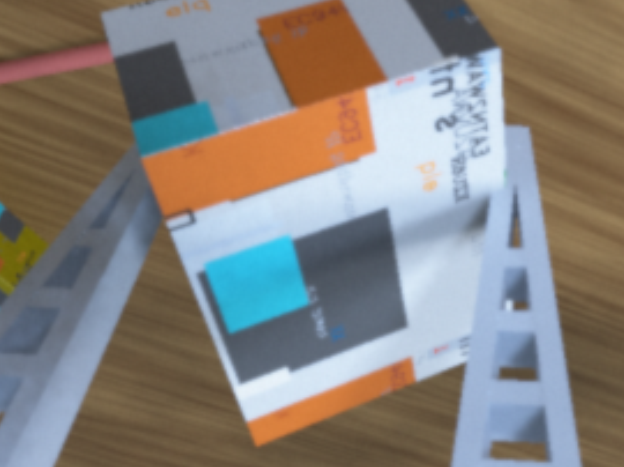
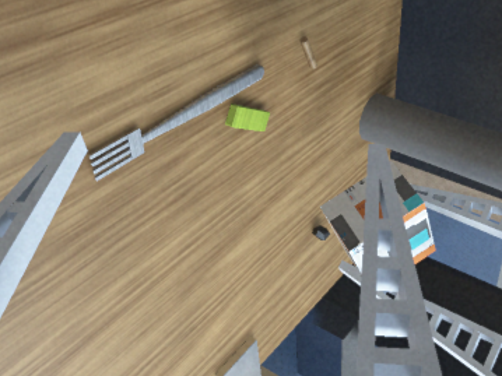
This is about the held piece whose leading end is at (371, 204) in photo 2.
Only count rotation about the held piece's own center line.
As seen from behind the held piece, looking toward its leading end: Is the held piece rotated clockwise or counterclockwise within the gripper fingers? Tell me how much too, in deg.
30° counterclockwise
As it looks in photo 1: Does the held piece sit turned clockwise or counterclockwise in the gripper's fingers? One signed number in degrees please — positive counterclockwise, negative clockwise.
30
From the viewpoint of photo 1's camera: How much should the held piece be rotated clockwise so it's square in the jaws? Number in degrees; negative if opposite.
30
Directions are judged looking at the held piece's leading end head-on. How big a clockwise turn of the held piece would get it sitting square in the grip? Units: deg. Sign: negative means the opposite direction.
-30
